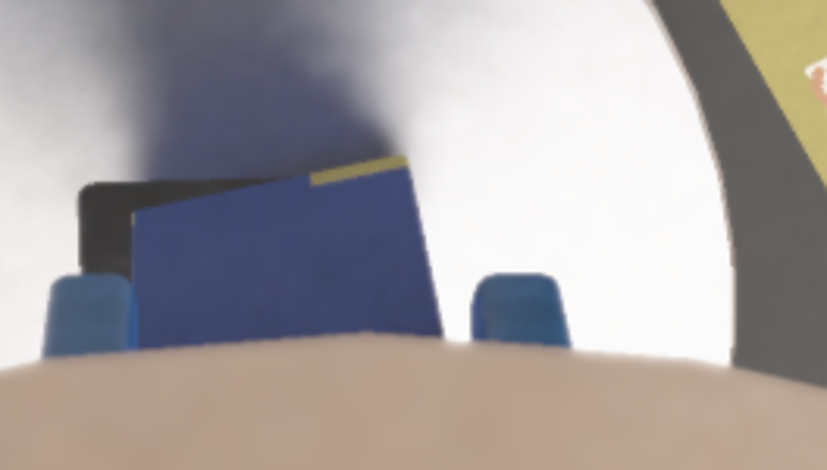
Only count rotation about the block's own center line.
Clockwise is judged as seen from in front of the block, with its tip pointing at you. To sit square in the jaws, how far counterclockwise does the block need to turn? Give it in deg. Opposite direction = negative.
12
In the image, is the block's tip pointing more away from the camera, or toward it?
Away
